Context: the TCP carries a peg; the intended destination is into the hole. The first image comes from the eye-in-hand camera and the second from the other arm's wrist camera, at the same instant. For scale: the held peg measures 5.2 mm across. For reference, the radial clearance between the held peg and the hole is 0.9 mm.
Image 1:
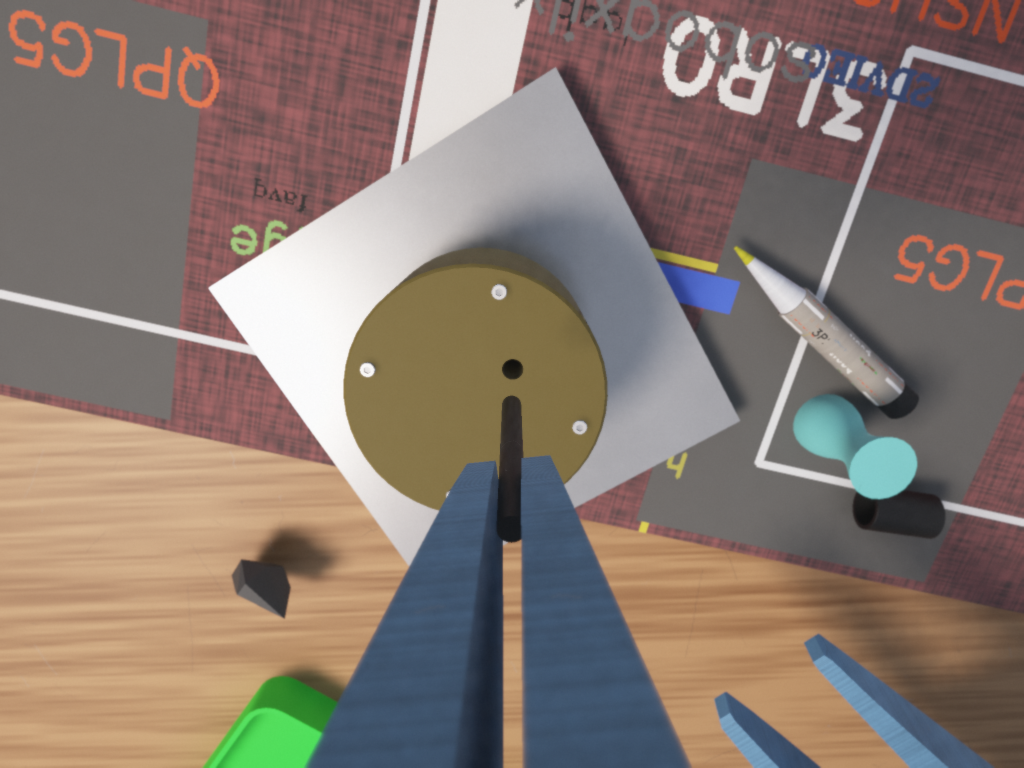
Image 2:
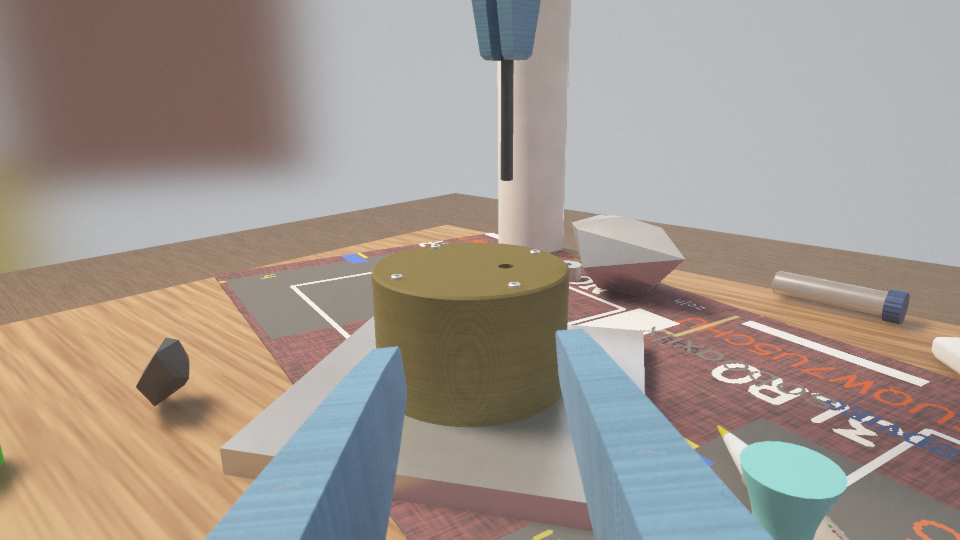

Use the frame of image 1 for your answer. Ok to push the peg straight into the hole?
Yes. It's lined up and straight, so push it straight in.
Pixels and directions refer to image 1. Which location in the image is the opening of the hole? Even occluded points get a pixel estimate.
[512, 369]
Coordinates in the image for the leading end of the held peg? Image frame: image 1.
[511, 404]
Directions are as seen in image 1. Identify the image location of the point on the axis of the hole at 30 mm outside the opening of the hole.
[512, 397]
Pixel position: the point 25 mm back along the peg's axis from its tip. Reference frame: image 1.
[511, 438]
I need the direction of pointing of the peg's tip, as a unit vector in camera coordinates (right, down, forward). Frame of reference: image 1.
[0.00, -0.29, 0.96]
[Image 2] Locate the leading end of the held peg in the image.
[506, 180]
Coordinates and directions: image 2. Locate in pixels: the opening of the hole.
[505, 266]
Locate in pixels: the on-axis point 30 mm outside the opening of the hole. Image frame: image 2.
[506, 199]
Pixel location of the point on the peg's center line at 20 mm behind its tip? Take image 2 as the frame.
[507, 132]
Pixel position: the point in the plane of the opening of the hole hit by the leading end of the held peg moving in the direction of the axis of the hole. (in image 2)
[506, 265]
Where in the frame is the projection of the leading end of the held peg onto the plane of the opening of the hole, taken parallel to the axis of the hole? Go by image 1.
[511, 367]
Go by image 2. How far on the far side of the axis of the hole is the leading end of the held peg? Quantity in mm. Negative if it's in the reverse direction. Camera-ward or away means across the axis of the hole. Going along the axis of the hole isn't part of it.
1
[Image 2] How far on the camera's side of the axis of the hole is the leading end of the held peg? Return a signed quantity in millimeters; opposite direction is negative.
-1
